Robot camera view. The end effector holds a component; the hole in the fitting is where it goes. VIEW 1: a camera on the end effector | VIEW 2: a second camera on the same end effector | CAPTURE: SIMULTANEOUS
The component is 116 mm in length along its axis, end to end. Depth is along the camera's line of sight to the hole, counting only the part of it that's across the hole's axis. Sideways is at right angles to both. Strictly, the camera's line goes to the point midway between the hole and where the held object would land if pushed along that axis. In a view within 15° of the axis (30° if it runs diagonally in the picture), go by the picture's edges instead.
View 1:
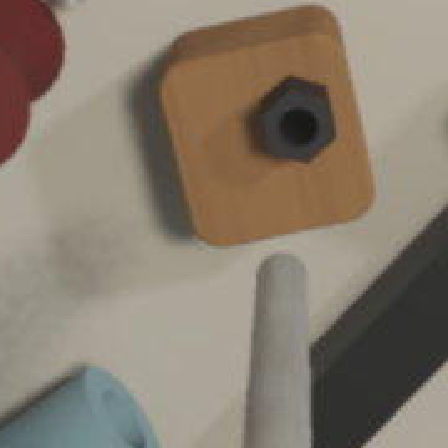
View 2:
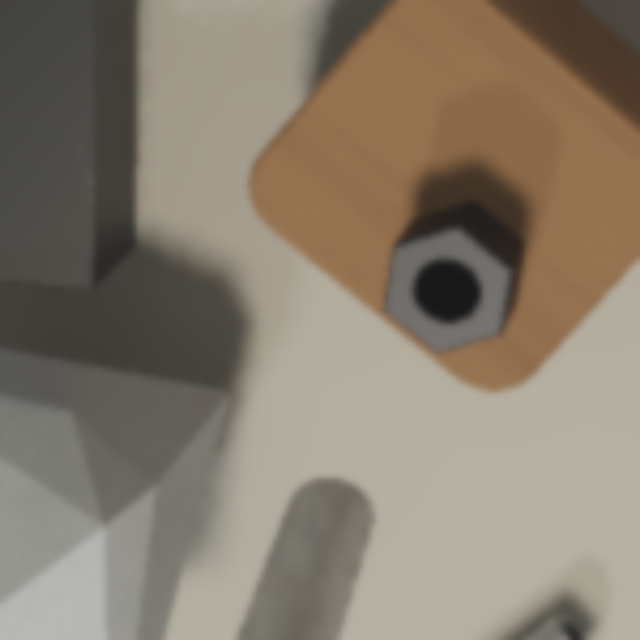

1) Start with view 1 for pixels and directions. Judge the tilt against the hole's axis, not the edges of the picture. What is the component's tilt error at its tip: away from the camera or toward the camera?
The tip is off by 5° away from the camera.

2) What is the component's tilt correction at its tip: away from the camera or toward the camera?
The tip needs 5° toward the camera.

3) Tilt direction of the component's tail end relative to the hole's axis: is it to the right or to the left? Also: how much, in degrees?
left, 1°

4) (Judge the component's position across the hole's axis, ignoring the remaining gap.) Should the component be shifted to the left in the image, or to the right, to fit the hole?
It should be shifted to the right.
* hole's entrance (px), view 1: [298, 127]
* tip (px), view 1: [281, 276]
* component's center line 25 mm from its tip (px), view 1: [280, 335]
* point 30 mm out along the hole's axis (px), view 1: [301, 178]
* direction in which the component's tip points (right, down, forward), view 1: [0.03, -0.16, 0.99]
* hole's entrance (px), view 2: [447, 291]
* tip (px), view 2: [330, 516]
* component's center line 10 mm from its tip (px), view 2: [312, 568]
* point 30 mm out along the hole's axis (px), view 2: [395, 377]
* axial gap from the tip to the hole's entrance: 0.0737 m
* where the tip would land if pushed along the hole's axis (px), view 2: [472, 271]
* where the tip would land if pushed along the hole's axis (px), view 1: [278, 128]
